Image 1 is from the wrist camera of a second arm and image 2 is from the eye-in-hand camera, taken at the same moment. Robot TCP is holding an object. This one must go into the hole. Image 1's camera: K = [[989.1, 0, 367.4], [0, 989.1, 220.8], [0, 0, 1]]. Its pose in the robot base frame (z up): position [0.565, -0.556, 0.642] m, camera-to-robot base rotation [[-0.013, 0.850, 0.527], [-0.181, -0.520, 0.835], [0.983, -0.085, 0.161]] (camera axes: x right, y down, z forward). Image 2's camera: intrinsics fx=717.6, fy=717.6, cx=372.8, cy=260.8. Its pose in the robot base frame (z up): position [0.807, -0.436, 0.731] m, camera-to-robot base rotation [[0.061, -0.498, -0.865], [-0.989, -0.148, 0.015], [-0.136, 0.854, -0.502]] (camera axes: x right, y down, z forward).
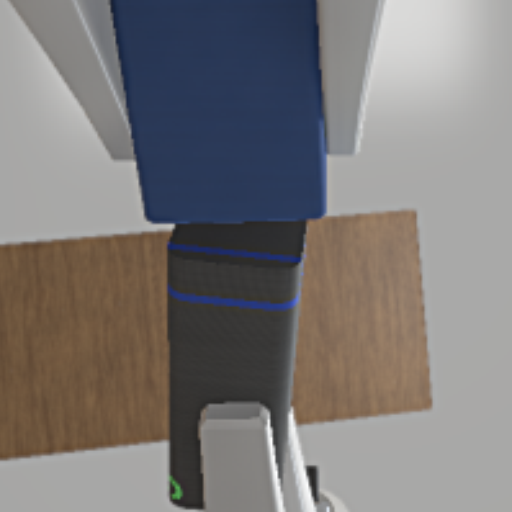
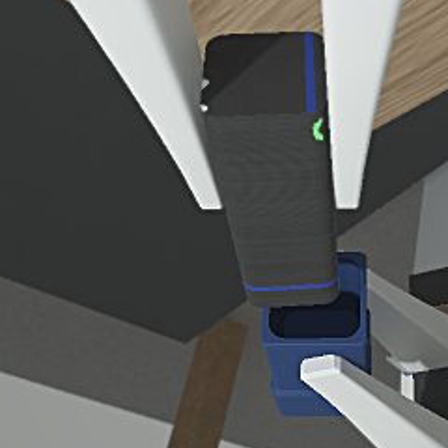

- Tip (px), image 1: (241, 225)
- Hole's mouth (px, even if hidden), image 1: (241, 175)
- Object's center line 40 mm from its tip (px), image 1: (233, 397)
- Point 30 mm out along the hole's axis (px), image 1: (255, 322)
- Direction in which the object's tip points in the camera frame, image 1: [0.11, -0.82, -0.56]
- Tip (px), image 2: (292, 267)
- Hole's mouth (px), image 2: (315, 296)
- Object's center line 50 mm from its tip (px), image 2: (271, 114)
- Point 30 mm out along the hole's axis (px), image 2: (307, 237)
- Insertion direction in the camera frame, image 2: [-0.02, 0.48, 0.88]
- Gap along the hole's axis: 12.9 mm
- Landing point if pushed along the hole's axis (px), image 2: (296, 291)
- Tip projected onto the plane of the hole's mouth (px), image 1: (234, 159)
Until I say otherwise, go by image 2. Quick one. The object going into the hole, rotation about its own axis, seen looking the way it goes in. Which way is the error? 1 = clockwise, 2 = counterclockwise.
2
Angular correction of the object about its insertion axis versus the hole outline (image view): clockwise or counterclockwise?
clockwise
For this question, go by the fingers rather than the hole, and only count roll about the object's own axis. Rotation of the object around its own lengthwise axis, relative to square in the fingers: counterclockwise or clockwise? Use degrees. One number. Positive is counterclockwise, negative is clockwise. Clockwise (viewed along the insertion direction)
3.4
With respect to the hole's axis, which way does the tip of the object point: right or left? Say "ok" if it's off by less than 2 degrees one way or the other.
ok
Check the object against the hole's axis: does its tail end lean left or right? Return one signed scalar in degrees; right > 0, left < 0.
1.0
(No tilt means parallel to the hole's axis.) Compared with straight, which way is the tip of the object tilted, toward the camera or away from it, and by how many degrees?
Toward the camera, 6.7°
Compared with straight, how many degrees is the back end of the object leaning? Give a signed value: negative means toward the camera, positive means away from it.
+6.7°
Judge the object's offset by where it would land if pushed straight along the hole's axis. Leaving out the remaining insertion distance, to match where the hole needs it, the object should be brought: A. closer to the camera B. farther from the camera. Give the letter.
A
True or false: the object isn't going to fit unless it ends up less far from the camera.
True
